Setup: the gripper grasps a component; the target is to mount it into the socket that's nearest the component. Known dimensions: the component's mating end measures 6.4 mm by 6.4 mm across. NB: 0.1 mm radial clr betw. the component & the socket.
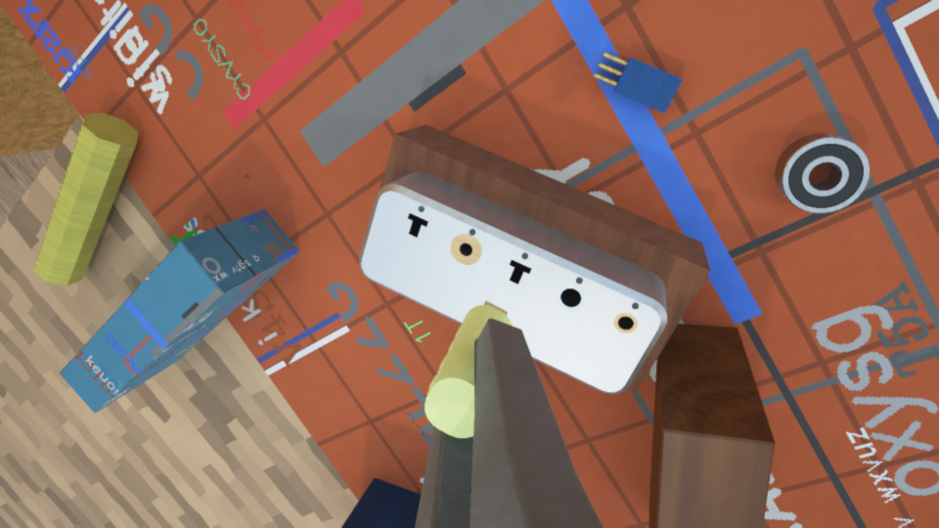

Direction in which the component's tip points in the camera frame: [0.16, -0.24, 0.96]
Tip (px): [491, 315]
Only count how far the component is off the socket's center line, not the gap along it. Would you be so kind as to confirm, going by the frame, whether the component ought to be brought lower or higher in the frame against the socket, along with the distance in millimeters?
Higher, 2 mm
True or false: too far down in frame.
True
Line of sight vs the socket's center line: 24°
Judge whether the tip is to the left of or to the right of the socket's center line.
Left
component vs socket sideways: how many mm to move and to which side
1 mm, right
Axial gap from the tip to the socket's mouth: 27 mm
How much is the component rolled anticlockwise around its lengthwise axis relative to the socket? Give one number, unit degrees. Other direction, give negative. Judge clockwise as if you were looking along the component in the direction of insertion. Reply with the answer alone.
-5
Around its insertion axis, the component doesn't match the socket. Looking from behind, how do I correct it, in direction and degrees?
Counter-clockwise by 5°
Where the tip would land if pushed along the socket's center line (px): [514, 278]
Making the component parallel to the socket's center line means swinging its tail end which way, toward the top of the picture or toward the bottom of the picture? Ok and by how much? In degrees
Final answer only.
Down, 6°
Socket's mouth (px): [517, 273]
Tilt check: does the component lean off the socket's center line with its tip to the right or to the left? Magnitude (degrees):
Left, 8°
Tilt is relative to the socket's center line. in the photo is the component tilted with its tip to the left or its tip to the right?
left
